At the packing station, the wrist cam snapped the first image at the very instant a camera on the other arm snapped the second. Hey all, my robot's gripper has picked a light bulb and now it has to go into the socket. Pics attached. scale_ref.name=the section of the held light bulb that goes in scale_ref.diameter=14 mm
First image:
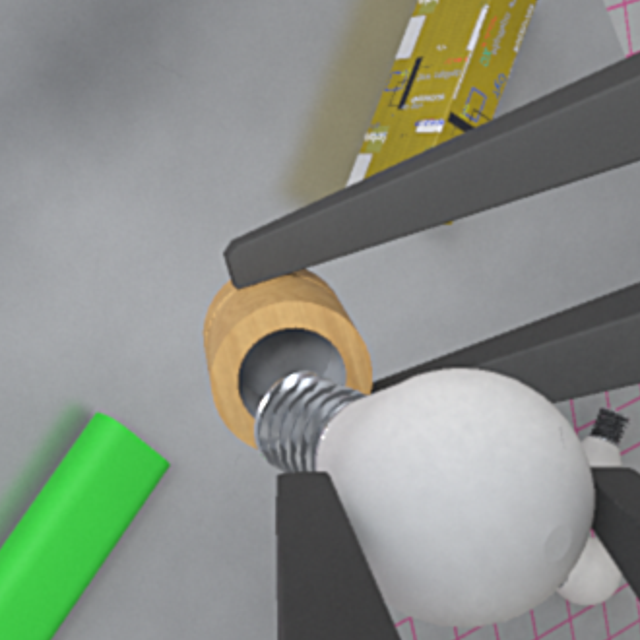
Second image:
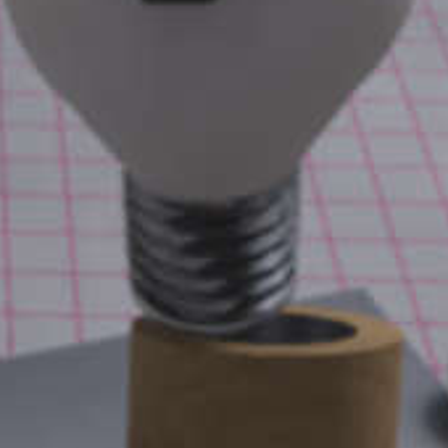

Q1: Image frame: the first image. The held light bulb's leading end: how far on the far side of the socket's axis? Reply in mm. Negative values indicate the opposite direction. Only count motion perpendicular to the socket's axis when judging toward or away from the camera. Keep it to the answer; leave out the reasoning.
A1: 4

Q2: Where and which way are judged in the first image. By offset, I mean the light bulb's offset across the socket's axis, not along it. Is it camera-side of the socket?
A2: No.

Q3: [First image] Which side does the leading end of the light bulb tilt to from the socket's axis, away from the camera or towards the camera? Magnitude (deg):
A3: towards, 12 degrees

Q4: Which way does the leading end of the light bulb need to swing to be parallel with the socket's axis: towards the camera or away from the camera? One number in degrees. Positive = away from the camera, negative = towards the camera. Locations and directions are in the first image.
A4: 12

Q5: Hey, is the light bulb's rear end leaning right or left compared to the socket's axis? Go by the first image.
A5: right

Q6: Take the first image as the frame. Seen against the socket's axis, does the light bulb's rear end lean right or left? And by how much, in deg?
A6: right, 29 degrees
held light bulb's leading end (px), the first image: [293, 419]
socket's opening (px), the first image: [291, 380]
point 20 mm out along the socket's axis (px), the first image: [310, 431]
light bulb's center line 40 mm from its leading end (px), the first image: [514, 523]
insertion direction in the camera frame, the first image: [-0.04, -0.34, 0.94]
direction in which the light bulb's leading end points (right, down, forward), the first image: [-0.55, -0.29, 0.79]
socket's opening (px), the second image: [264, 327]
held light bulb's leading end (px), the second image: [212, 284]
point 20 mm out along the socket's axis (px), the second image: [276, 80]
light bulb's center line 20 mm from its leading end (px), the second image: [209, 79]
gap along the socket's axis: 3 mm
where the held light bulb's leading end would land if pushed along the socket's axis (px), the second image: [210, 324]
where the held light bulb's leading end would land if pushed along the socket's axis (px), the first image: [290, 410]
